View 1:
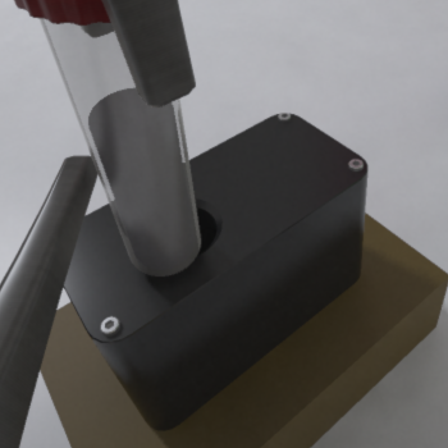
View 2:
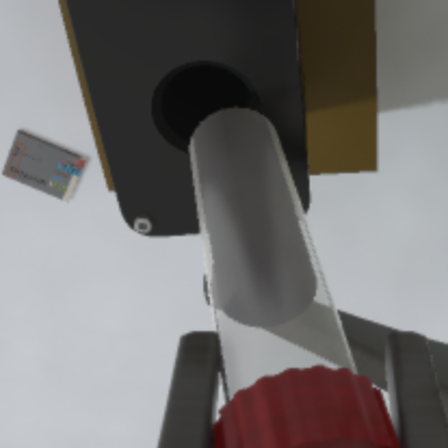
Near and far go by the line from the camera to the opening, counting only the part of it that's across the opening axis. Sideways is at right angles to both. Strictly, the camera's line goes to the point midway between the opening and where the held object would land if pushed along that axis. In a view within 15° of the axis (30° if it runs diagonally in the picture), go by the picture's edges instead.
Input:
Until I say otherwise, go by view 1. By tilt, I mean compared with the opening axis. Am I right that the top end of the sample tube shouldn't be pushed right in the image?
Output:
Yes
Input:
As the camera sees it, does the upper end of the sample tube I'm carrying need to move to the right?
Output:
No
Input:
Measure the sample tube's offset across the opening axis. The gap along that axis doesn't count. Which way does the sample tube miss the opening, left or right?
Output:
left
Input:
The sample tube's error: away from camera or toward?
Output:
Toward the camera.
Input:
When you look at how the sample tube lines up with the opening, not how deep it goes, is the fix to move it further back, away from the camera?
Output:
Yes
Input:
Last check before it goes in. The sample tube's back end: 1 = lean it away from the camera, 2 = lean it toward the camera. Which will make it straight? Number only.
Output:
1
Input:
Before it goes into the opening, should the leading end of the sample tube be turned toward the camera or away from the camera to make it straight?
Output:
toward
